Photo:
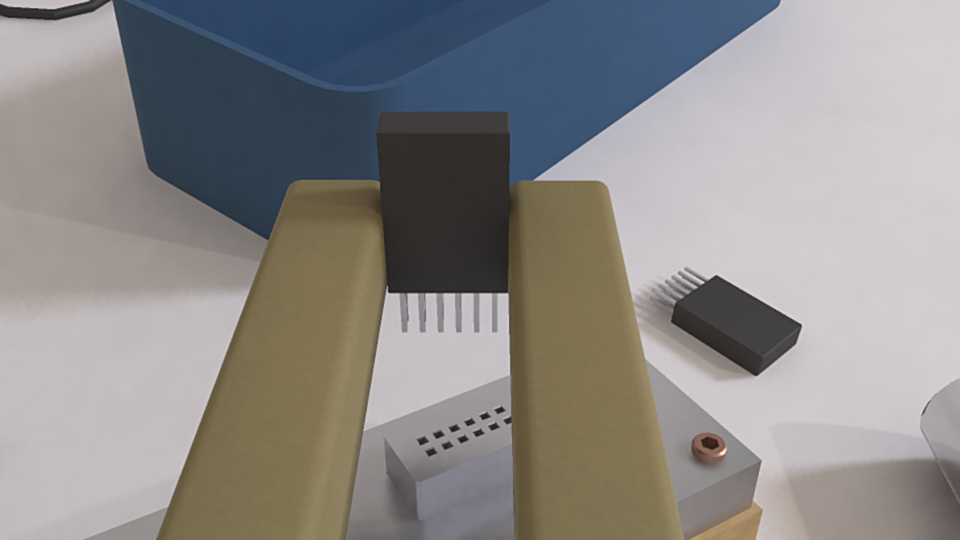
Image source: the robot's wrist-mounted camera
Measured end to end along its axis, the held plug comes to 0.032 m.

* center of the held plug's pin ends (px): (450, 325)
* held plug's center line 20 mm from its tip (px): (446, 203)
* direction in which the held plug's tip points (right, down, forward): [0.01, 0.83, 0.56]
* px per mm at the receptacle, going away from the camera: 4.9
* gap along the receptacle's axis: 12.9 mm
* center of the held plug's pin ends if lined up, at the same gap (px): (464, 360)
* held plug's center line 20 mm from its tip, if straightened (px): (446, 203)
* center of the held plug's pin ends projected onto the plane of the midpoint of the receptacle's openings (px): (451, 393)
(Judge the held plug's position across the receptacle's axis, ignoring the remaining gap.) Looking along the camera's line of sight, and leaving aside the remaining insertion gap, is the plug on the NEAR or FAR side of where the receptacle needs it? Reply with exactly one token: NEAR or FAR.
FAR
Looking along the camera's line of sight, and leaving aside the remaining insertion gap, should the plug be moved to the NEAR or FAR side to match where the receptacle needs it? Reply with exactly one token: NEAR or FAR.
NEAR
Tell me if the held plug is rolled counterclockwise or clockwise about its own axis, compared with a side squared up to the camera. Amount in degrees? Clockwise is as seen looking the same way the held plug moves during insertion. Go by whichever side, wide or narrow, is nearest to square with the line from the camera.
clockwise, 3°
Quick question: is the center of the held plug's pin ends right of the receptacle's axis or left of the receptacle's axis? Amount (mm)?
left, 1.9 mm
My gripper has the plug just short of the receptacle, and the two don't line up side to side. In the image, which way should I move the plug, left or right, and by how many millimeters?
Right, 1.9 mm
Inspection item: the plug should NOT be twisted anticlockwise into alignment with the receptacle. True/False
False
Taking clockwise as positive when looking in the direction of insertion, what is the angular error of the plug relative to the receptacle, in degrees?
31°
